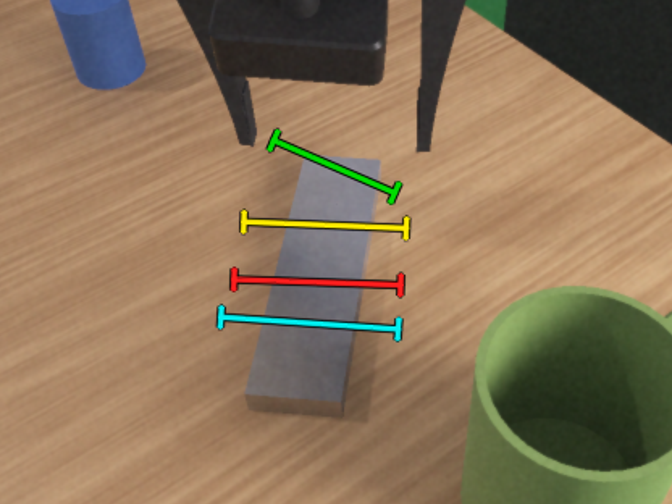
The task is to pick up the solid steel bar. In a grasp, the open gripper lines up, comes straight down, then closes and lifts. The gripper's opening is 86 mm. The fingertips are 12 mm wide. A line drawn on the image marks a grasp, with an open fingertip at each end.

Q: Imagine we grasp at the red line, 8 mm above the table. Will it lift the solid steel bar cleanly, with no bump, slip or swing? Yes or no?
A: Yes
